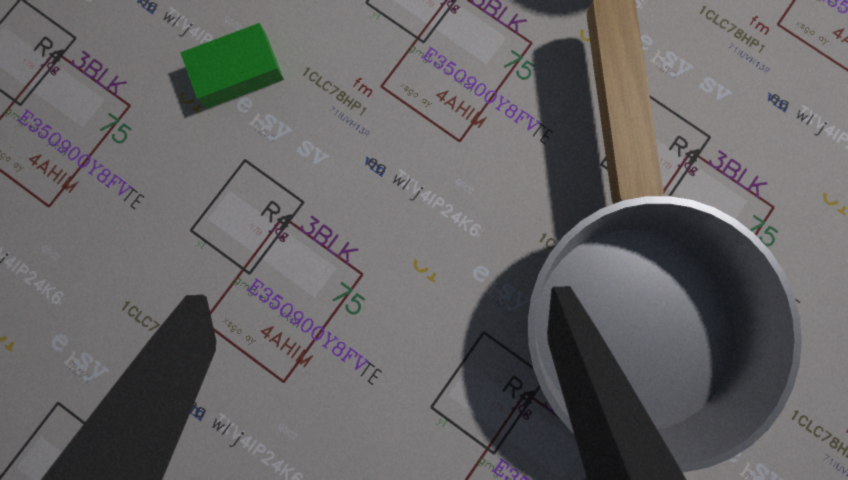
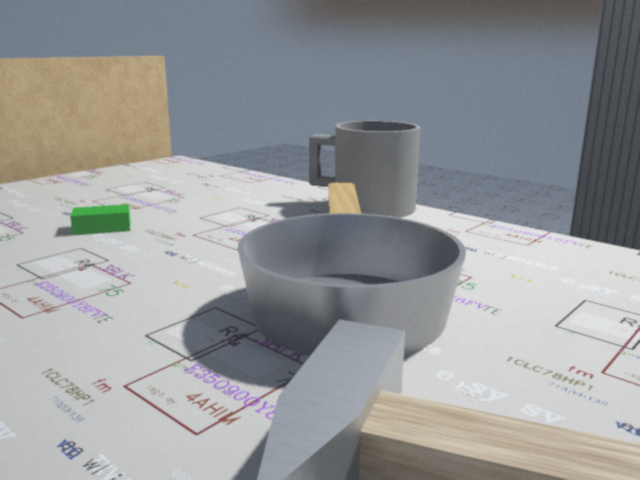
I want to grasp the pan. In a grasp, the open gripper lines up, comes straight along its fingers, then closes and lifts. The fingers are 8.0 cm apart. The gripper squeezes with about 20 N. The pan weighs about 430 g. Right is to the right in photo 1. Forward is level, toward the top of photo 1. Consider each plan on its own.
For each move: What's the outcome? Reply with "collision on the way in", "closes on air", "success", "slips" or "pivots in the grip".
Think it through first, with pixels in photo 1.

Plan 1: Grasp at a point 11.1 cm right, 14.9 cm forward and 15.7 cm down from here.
Open fingertips: (539, 25) and (693, 22)
Their height above the table: 4.0 cm
Way in: clear.
The fingers overlap it by 0.6 cm from their tips.
Width at the pads: 2.2 cm
Once gripped, the pads press on it about 5° from head-on.
Weight: about 430 g
Center of mass: (641, 312)
That's more twist than the pads can resist.
Answer: pivots in the grip

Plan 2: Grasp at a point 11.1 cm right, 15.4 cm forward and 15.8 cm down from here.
Open fingertips: (539, 17) and (692, 14)
Their height above the table: 3.9 cm
Way in: clear.
The fingers overlap it by 0.8 cm from their tips.
Width at the pads: 2.2 cm
Once gripped, the pads press on it about 5° from head-on.
Weight: about 430 g
Center of mass: (641, 312)
That's more twist than the pads can resist.
Answer: pivots in the grip
